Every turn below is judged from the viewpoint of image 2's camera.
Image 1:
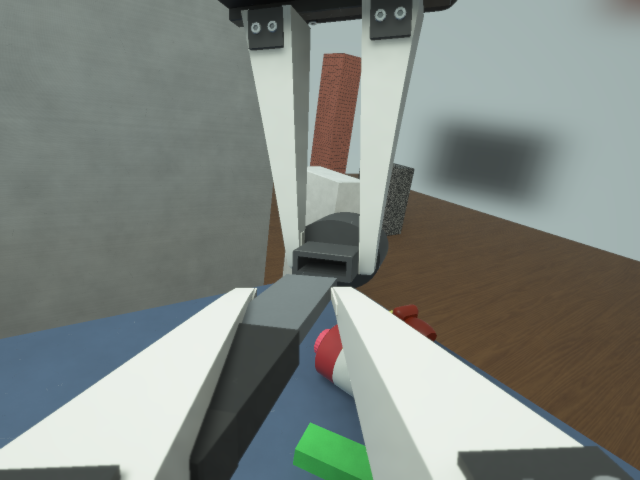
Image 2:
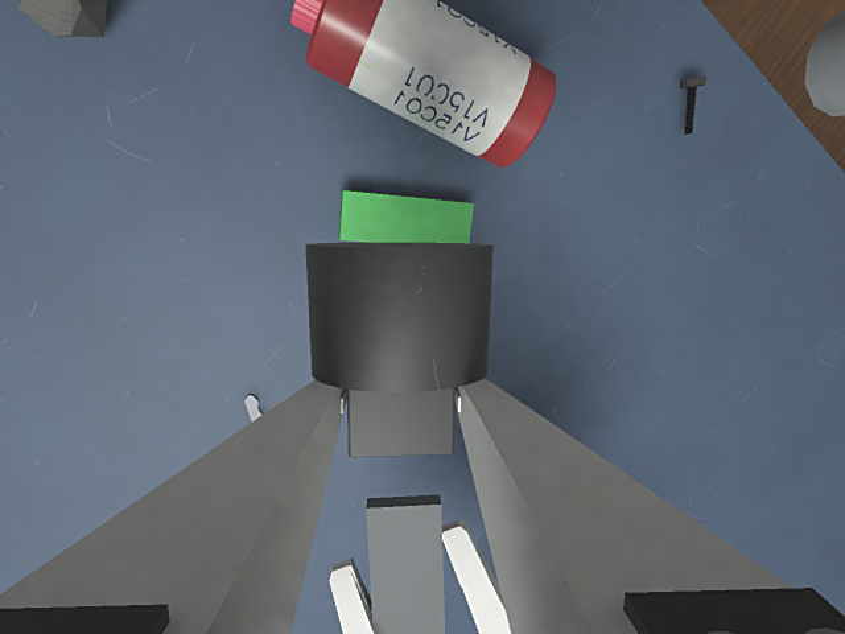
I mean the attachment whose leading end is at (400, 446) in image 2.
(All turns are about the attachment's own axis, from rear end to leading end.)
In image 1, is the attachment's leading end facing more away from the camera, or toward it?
toward
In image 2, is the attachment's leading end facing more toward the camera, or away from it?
away
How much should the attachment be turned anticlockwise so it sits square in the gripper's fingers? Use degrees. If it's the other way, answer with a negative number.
-2
